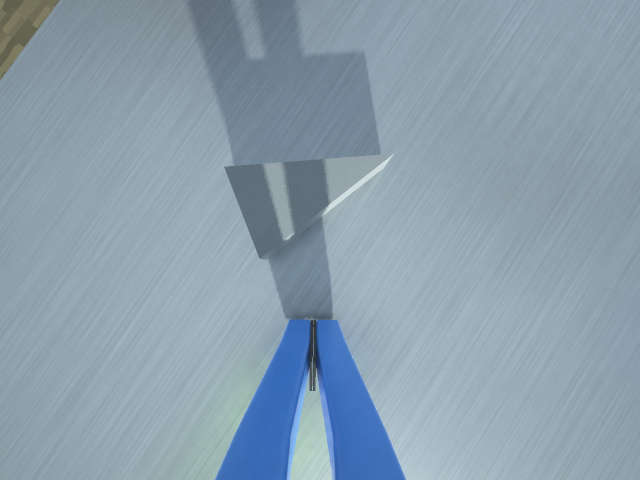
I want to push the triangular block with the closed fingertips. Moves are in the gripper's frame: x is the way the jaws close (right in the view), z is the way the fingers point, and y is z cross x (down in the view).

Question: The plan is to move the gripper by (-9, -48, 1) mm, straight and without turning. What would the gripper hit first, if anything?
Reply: The triangular block
